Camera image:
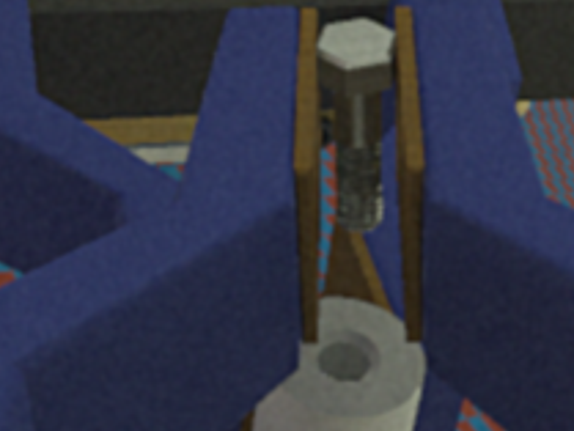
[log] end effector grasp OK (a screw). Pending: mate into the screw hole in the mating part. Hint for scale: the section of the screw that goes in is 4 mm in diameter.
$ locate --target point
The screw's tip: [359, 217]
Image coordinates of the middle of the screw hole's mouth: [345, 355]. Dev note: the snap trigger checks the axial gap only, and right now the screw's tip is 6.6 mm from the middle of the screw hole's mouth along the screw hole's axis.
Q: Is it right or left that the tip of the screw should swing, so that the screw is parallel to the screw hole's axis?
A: left

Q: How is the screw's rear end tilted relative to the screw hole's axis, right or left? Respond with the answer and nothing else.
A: left

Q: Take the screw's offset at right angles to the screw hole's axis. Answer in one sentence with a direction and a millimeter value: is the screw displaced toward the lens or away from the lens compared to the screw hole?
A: It is displaced 9.2 mm away from the lens.

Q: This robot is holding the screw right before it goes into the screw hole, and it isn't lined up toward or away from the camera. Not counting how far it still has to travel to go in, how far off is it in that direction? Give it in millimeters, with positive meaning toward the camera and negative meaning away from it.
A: -9.2 mm

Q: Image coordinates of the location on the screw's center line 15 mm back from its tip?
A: [356, 69]

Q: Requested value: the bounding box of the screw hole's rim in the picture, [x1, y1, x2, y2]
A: [318, 335, 371, 375]

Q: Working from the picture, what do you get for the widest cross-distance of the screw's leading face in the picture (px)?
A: 47 px

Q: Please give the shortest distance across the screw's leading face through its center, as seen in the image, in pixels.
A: 31 px

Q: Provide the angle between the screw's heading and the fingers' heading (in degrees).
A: 90°

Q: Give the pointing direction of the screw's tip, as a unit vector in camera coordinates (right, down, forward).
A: [0.02, 0.87, 0.49]

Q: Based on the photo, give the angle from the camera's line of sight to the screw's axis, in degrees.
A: 50°

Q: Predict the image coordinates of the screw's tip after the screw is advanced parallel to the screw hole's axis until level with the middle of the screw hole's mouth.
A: [349, 276]

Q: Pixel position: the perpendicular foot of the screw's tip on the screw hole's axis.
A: [356, 294]

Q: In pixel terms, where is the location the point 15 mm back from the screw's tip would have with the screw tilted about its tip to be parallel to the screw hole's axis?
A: [385, 71]
